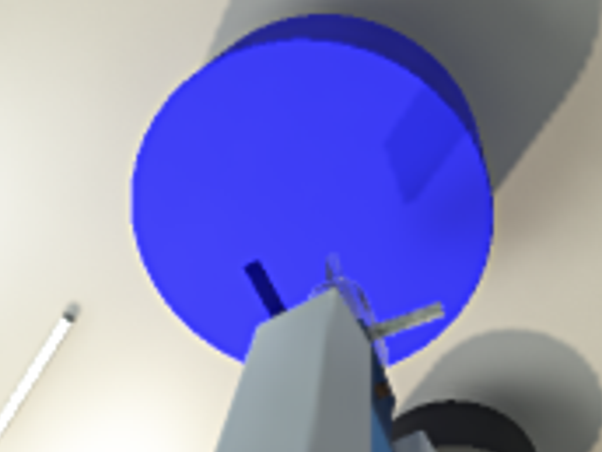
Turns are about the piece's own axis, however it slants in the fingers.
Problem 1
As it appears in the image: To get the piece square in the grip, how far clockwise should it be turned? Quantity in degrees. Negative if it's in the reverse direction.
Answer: -8.6

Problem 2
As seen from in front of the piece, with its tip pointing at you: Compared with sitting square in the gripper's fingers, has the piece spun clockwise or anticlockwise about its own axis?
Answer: Anticlockwise
